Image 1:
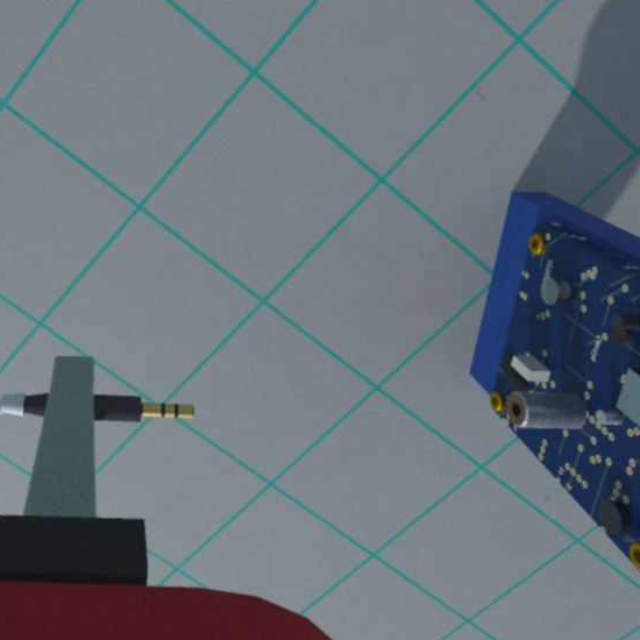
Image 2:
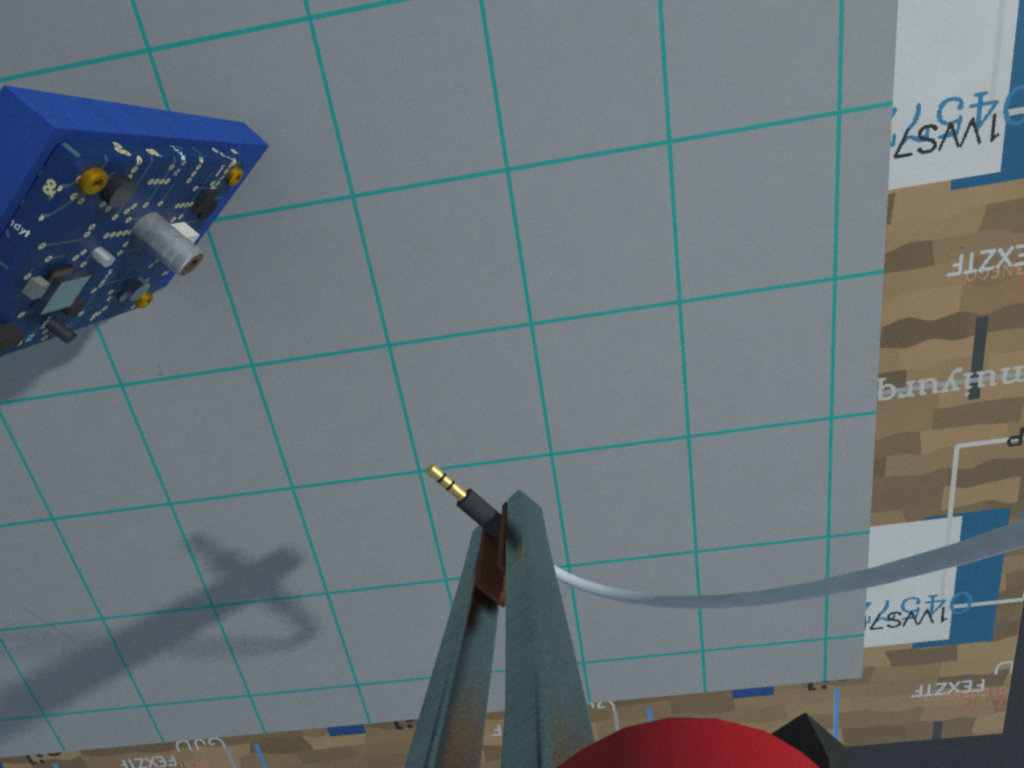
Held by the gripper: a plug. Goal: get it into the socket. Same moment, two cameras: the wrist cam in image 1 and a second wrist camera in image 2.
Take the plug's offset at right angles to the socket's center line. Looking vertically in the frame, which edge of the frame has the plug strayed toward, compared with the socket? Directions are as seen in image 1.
The bottom edge
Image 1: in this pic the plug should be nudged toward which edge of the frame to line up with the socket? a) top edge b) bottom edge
a
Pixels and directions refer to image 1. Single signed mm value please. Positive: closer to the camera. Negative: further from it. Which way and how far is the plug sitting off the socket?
3
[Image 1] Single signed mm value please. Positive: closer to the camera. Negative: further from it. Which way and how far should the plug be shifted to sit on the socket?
-3
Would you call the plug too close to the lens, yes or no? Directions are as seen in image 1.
Yes
